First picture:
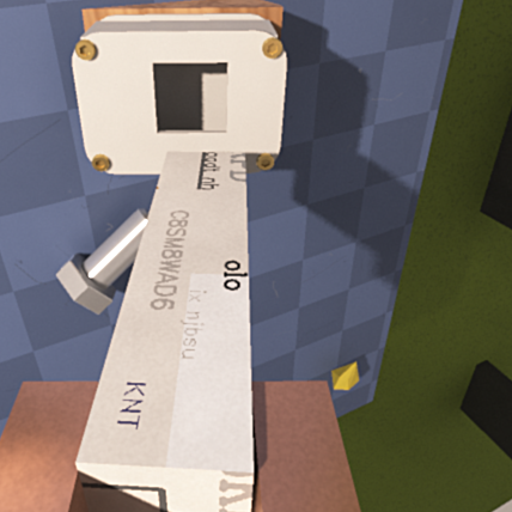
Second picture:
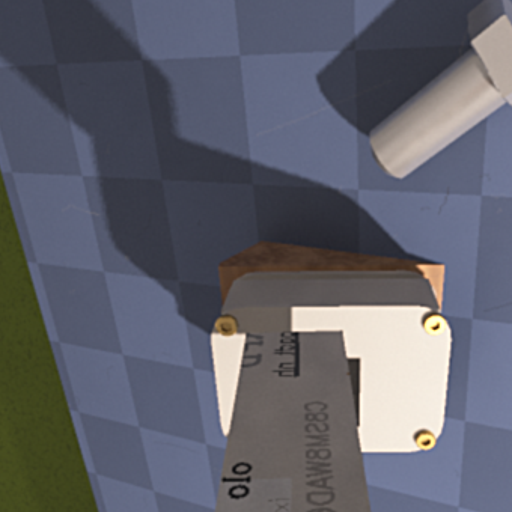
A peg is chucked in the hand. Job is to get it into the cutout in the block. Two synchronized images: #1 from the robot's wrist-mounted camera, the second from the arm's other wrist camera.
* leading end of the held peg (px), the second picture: (296, 373)
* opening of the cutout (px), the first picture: (190, 99)
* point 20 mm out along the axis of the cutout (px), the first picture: (189, 120)

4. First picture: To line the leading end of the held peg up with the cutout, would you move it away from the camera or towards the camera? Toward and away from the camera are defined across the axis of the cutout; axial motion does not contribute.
towards
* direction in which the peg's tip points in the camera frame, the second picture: [-0.05, -0.48, 0.87]
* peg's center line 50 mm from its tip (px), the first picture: (194, 285)
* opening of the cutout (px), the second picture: (320, 393)
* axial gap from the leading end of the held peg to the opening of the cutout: 26 mm
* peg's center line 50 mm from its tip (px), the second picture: (296, 494)
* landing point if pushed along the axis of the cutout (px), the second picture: (301, 333)
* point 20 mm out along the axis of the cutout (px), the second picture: (318, 427)

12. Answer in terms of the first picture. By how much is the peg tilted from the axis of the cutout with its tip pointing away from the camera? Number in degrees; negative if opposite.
0

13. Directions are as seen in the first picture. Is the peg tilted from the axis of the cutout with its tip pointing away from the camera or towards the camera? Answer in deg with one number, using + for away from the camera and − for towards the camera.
0
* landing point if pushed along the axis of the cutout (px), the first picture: (206, 153)

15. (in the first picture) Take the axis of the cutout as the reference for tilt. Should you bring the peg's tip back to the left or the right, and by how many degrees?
The left, 3°

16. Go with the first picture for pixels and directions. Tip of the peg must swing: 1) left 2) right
1
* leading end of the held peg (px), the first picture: (206, 186)
